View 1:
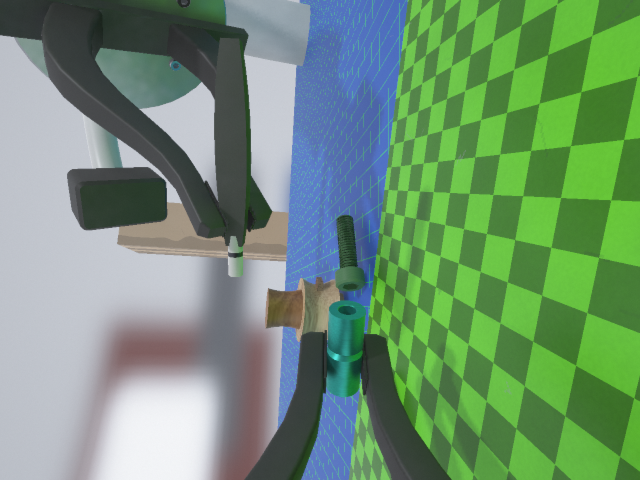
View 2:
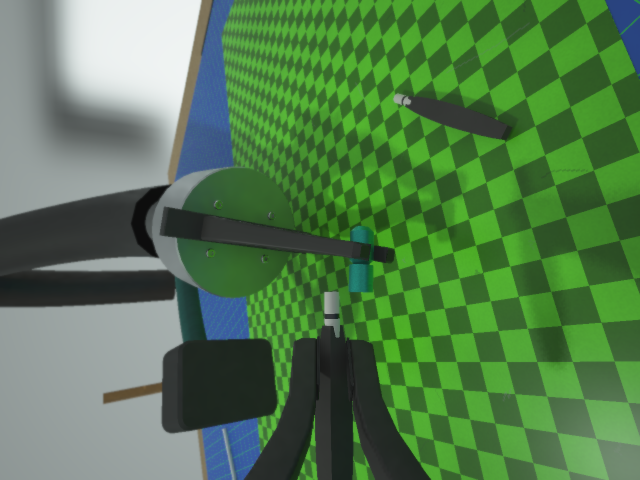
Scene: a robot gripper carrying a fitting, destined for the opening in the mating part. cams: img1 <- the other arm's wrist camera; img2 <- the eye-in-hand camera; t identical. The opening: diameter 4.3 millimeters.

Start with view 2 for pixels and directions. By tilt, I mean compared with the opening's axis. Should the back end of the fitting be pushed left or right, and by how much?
Left, 3.1°

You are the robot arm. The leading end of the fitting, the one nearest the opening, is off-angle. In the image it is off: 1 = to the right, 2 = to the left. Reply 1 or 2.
2

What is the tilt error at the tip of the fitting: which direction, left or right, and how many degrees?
Left, 3.1°

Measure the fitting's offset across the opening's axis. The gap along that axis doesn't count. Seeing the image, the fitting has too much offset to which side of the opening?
The left

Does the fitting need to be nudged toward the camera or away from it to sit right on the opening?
Away from it

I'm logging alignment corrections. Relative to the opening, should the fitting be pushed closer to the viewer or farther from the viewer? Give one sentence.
It should be pushed farther from the viewer.

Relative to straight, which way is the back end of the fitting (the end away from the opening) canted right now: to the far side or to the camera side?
Camera side
